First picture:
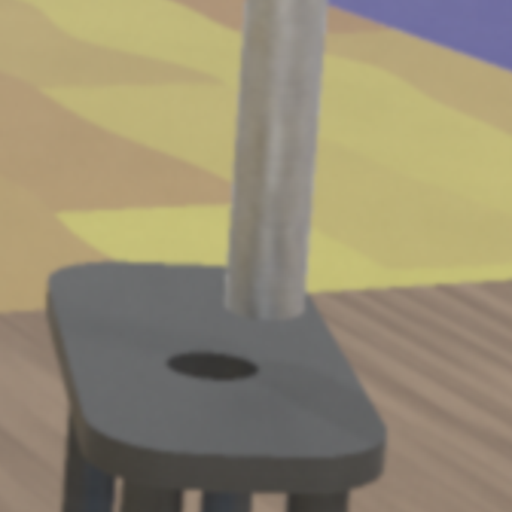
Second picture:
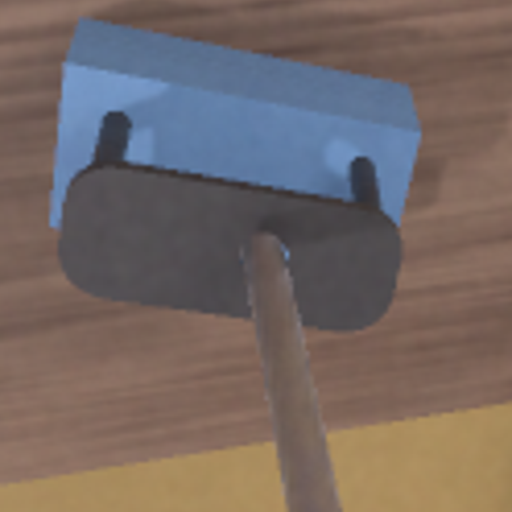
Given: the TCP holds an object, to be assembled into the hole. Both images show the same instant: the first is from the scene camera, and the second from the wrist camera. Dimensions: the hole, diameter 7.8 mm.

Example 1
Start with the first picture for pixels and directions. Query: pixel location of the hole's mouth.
(212, 366)

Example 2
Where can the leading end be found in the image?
(264, 305)

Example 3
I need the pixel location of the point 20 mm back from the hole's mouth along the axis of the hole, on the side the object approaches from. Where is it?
(231, 132)

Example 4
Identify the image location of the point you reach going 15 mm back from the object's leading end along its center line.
(276, 135)

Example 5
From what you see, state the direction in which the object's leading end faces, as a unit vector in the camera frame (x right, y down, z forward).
[-0.06, 0.95, 0.30]

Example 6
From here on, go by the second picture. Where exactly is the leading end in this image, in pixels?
(262, 250)

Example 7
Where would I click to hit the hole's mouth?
(265, 259)

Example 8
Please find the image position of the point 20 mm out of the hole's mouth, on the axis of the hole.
(266, 319)

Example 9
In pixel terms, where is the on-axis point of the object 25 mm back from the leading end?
(279, 335)

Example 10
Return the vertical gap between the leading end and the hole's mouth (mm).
5.1

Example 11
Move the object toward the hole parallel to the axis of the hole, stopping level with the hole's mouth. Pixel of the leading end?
(262, 236)

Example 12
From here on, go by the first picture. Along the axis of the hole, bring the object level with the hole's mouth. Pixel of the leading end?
(259, 363)

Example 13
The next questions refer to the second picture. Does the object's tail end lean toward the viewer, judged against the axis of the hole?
No

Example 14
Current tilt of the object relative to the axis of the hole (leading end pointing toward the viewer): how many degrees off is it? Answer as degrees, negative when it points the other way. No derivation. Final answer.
3

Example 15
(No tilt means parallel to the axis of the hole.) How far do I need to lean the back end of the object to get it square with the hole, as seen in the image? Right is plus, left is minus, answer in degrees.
-5°

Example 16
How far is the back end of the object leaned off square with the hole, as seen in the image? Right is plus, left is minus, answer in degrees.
5°

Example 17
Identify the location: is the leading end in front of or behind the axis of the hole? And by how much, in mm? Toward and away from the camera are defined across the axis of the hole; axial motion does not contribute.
4.3 mm in front

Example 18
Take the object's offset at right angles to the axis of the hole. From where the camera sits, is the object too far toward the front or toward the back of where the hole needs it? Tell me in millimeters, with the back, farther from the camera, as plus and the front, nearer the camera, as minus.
-4.3 mm
